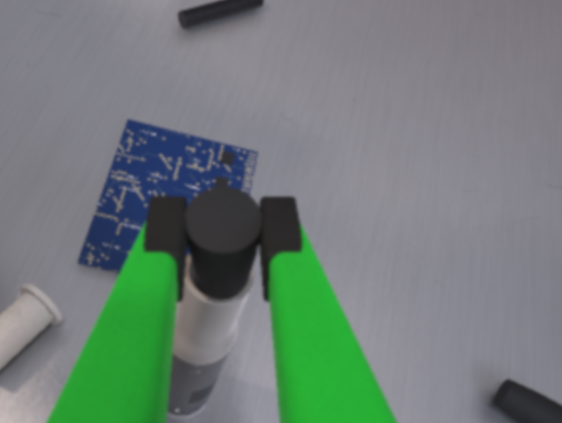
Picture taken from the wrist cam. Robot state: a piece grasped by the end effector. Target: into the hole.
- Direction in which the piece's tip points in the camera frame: [-0.05, 0.52, 0.86]
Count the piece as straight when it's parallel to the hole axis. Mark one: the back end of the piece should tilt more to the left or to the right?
right
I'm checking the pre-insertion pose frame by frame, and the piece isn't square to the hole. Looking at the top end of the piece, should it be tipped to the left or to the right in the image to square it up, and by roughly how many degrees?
To the right, about 8°
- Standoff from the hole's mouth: 7.0 mm
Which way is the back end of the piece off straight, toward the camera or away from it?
Toward the camera, by 3°.
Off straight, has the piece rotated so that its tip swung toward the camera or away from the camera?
Away from the camera
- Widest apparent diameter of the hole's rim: 61 px
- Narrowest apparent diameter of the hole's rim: 54 px
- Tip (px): [223, 274]
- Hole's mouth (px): [219, 271]
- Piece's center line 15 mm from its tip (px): [223, 241]
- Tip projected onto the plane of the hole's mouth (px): [218, 287]
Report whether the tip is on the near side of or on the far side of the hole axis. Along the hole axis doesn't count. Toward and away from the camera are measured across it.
Near side
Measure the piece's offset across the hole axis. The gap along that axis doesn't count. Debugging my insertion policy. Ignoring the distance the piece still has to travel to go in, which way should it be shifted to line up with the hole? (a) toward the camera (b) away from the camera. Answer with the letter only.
b
